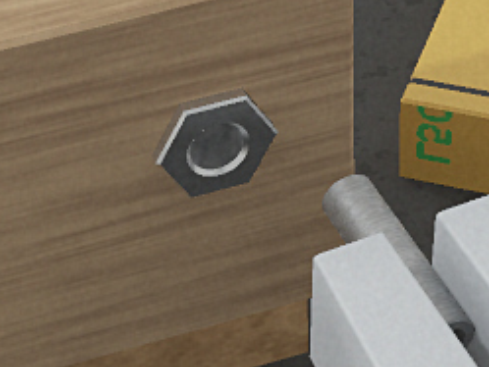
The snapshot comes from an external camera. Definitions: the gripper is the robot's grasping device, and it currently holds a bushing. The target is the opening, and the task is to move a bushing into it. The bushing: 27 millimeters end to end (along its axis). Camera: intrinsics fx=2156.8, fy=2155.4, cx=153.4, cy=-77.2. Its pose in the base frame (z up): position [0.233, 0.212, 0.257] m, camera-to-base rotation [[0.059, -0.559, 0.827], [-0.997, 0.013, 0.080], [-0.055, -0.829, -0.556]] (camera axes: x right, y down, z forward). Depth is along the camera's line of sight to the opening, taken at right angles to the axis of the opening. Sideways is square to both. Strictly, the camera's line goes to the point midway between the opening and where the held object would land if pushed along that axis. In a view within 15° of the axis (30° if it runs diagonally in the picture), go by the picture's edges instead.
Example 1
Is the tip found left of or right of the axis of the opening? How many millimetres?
right, 11.4 mm
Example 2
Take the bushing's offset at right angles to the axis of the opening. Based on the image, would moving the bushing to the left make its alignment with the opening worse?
No
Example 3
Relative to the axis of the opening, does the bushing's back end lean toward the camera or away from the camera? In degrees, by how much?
away, 7 deg
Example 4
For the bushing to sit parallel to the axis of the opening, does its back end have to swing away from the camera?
no
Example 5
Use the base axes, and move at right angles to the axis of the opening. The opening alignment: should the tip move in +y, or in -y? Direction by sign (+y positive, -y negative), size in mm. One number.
+12.7
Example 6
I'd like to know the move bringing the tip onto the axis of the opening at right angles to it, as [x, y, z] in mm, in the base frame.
[-5.0, 12.7, 3.4]
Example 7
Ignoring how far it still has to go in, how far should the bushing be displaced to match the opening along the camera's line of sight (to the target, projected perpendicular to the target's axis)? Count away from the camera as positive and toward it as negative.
-8.3 mm
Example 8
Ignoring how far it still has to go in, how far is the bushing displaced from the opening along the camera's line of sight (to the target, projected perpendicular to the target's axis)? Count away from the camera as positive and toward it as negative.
+8.3 mm
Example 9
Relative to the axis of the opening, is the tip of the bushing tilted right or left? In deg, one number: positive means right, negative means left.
-3
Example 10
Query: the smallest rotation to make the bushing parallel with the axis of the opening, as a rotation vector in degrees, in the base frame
[-2, 5, -5]
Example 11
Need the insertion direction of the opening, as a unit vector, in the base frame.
[0.93, 0.37, 0.00]
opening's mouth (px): (218,149)
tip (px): (346,195)
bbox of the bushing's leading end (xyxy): [322, 174, 371, 216]
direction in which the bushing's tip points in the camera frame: [-0.40, -0.57, 0.72]
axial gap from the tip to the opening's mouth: 11.3 mm
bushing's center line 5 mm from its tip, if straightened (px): (361,219)
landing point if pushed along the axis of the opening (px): (314,144)
